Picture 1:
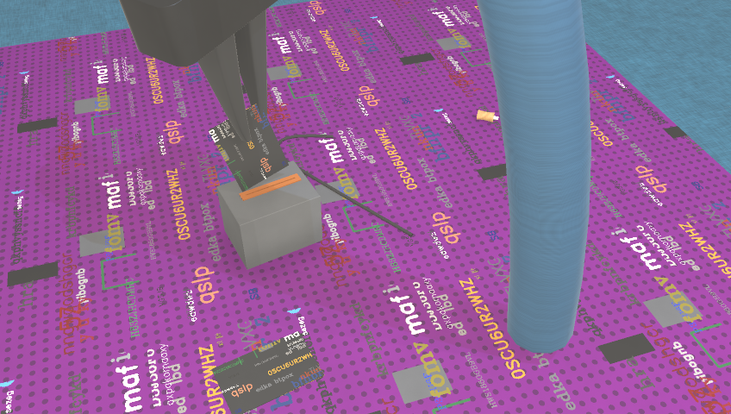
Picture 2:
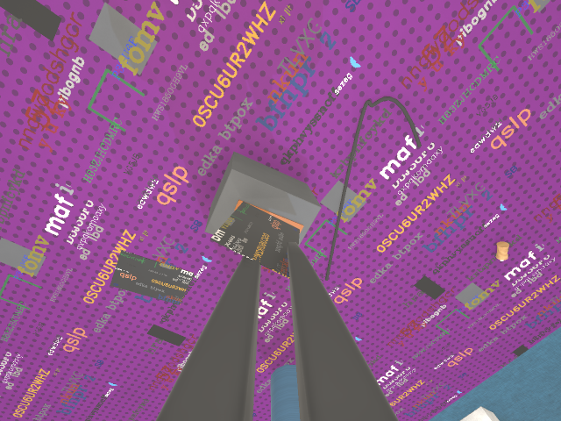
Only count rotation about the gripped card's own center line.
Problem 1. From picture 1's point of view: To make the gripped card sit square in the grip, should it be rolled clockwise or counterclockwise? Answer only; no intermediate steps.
Counterclockwise
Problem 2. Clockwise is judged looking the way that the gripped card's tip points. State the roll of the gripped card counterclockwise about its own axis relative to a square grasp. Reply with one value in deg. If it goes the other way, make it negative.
-27
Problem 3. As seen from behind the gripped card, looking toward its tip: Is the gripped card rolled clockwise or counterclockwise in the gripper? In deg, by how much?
27° clockwise
